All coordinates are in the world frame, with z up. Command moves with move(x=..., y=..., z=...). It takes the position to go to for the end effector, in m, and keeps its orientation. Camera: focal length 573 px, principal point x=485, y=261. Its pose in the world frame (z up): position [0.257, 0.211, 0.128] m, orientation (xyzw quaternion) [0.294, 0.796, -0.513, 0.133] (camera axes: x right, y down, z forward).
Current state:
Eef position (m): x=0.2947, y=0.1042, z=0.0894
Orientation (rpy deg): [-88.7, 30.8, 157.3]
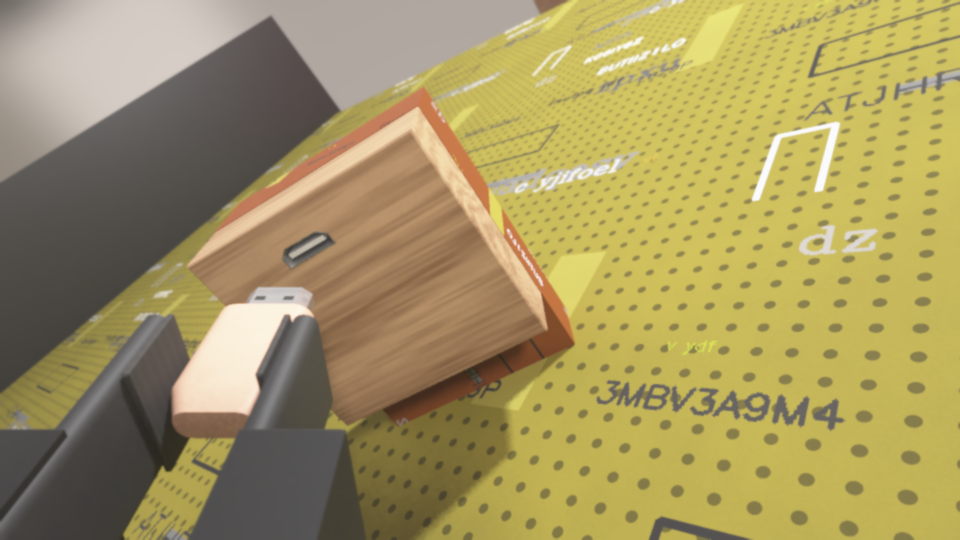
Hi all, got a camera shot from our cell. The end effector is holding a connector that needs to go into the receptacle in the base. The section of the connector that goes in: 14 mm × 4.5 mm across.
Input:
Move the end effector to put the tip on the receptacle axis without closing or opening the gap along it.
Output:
move(x=0.2947, y=0.1042, z=0.0894)

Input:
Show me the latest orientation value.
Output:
[-88.7, 30.8, 157.3]
